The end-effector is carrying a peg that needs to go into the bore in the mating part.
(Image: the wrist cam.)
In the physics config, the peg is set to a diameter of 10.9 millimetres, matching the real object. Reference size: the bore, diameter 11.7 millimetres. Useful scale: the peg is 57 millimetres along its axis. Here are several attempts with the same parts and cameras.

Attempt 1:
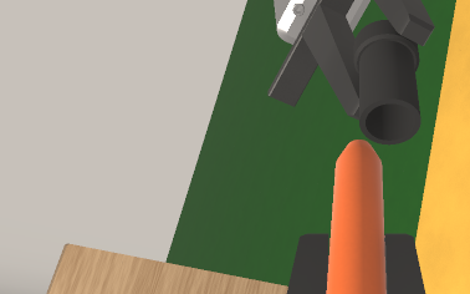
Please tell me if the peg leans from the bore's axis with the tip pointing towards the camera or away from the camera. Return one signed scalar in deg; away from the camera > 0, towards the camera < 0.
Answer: +7.5
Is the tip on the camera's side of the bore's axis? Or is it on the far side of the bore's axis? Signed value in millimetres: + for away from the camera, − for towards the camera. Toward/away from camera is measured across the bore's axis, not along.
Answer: +8

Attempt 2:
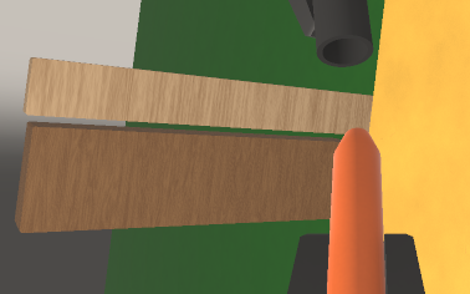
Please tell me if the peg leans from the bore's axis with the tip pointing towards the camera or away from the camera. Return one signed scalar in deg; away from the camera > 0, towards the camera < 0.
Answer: +20.8
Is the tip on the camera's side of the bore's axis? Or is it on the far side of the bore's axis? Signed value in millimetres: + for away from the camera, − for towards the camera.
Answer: +2

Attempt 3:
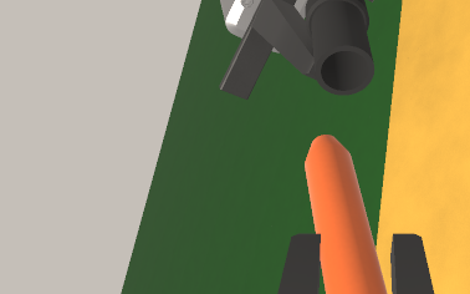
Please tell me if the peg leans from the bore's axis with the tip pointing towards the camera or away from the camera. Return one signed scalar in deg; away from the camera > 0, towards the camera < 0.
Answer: -0.4
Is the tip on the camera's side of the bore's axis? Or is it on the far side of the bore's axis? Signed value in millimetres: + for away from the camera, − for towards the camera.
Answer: +12

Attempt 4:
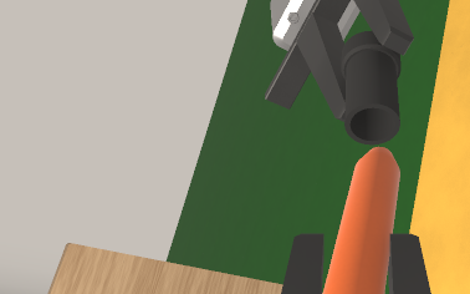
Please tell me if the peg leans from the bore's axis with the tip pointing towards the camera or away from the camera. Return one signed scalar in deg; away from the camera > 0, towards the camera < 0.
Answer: +11.7
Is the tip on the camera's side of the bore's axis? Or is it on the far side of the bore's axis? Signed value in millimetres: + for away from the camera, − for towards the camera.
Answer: 0

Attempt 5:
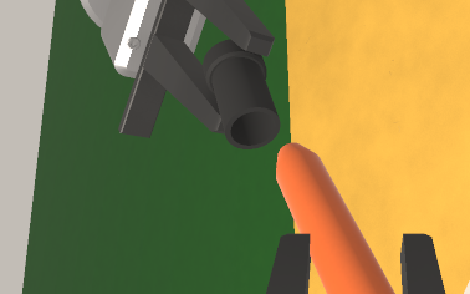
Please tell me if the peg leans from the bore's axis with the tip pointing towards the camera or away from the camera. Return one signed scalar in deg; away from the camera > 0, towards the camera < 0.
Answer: +4.8
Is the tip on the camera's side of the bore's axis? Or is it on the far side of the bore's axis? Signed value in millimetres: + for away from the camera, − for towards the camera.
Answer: -7

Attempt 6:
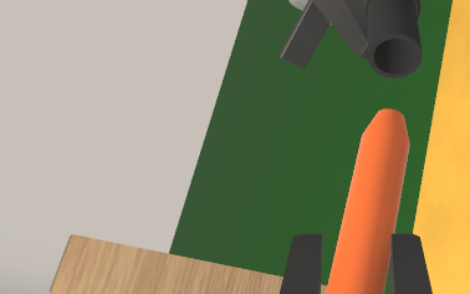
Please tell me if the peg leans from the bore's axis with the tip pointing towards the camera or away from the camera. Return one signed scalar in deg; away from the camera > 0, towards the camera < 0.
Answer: -15.4
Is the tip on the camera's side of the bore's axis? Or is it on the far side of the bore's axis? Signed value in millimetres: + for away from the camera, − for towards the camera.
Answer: -3

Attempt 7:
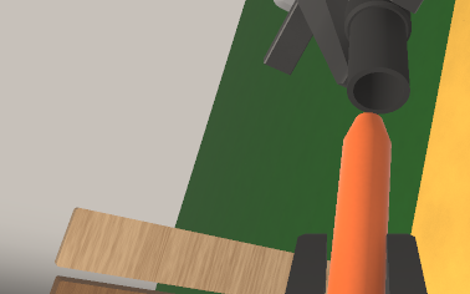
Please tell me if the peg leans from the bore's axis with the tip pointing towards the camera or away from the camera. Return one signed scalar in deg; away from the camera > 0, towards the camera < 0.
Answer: -8.7
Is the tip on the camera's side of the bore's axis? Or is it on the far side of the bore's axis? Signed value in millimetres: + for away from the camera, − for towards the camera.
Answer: +6

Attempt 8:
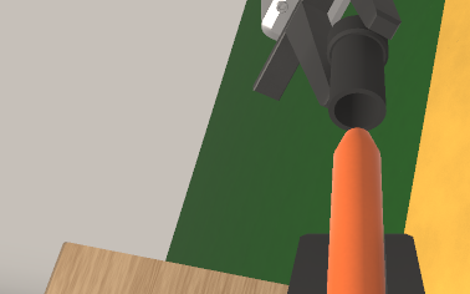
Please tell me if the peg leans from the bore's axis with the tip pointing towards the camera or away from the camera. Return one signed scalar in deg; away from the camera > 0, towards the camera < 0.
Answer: 0.0
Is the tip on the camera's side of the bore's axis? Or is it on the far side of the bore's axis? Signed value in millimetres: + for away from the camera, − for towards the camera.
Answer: 0
